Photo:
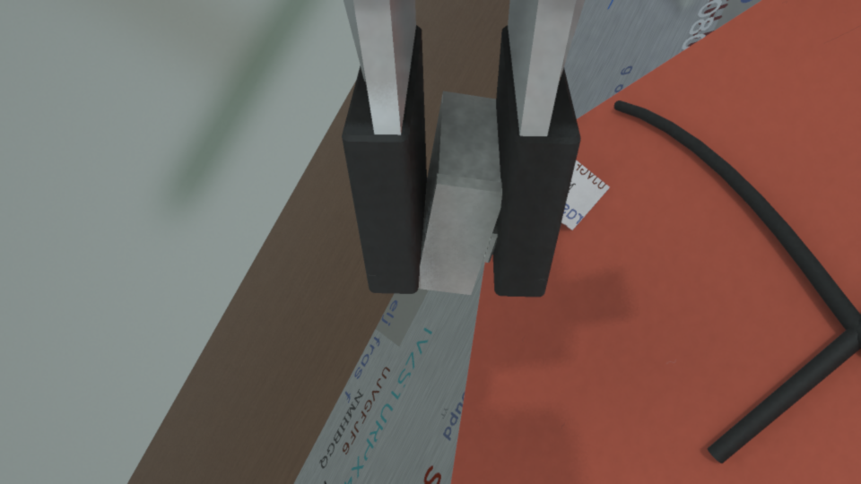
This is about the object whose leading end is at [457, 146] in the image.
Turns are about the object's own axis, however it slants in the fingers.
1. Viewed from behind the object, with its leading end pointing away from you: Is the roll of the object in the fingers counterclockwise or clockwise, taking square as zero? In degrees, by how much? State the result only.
clockwise, 9.4 degrees
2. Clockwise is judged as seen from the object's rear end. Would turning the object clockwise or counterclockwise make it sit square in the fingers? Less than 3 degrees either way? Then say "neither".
counterclockwise
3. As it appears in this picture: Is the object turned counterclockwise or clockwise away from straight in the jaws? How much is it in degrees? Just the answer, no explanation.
clockwise, 9.4 degrees
